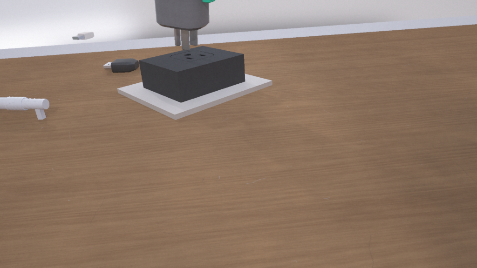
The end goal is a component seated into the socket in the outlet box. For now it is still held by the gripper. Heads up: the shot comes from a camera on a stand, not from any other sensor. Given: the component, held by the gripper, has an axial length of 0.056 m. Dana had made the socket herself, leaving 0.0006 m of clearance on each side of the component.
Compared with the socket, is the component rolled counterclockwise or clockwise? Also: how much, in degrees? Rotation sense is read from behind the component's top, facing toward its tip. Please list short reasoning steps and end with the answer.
Across its tip, its midline runs from (175, 44) to (193, 48)
Matched to the socket, that would run from (178, 43) to (190, 49)
So it's rolled about 24° counterclockwise
=> 24° counterclockwise
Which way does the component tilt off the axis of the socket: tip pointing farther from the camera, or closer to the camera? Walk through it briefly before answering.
If it were straight, the component would be seen about 79° from end-on
It's seen about 71° from end-on
Its top leans 79 - 71 = 8° closer to the camera, so its tip points farther from the camera
=> farther
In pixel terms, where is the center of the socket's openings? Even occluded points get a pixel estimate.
(192, 55)
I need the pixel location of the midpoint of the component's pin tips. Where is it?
(184, 46)
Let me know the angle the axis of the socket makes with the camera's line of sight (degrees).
77
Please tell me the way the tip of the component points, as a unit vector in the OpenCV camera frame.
[-0.03, 0.84, 0.54]
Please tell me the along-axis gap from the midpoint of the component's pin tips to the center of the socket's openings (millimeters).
8.8
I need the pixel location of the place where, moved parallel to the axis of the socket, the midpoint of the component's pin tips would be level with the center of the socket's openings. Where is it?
(185, 57)
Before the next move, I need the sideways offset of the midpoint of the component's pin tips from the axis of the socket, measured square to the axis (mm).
6.9
